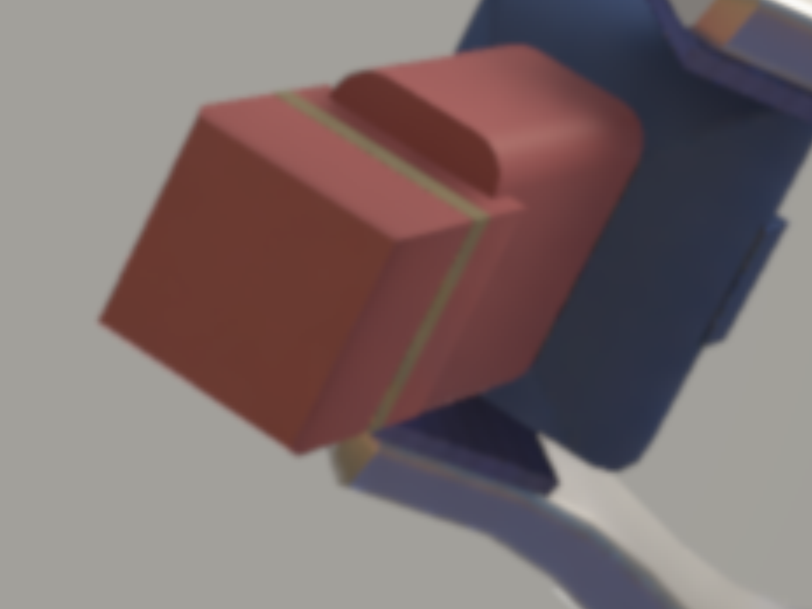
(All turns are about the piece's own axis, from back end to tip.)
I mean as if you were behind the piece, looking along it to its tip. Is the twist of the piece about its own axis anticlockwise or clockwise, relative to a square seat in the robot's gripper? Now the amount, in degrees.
Clockwise, 13 deg

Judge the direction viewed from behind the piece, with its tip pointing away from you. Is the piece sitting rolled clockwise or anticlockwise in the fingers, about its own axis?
Clockwise

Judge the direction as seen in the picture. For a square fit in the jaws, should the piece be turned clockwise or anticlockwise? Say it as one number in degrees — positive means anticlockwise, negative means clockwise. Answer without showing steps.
-13

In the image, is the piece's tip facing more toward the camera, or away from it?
Toward

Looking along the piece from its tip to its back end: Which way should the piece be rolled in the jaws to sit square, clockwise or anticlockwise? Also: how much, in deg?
Clockwise, 13 deg
